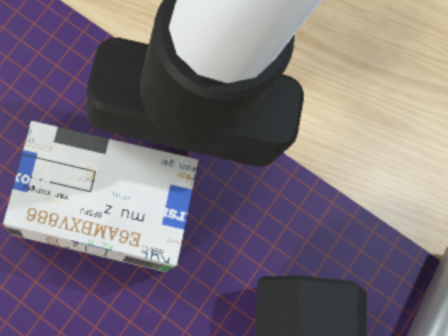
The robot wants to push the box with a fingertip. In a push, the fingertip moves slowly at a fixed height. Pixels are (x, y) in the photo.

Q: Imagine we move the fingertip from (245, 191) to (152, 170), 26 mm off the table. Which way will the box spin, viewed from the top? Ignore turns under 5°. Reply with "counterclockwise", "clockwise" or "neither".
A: counterclockwise
